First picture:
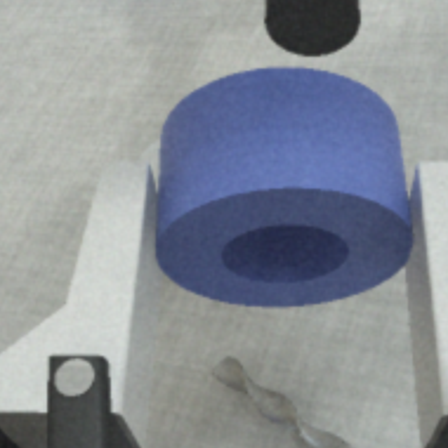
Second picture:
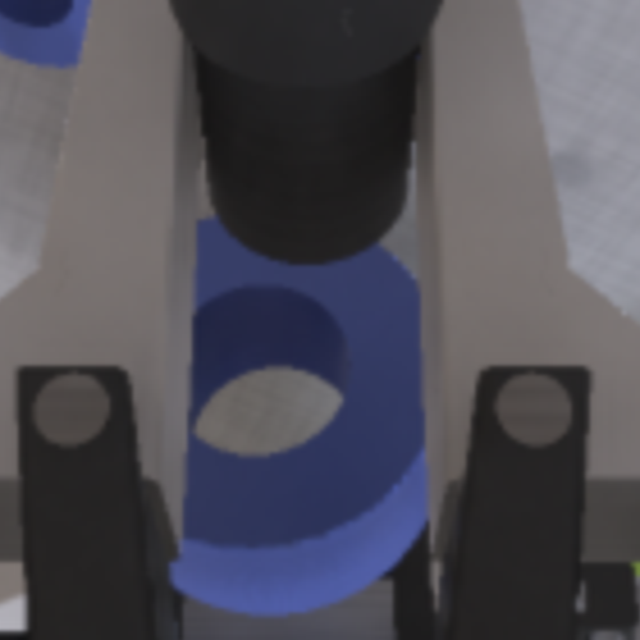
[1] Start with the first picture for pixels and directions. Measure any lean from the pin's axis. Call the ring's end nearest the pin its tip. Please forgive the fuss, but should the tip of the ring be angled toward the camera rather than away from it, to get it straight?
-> No

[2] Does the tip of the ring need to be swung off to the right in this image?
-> Yes.

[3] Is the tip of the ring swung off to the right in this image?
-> No.

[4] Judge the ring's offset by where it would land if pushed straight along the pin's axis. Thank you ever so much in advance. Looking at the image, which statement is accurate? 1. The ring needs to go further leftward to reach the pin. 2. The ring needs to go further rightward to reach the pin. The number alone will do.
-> 2

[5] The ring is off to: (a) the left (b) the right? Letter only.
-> a

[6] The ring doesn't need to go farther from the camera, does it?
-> Yes, it does.

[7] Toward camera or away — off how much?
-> 2 mm toward the camera.

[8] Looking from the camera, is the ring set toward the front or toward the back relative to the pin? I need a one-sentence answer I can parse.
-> It is set toward the front.
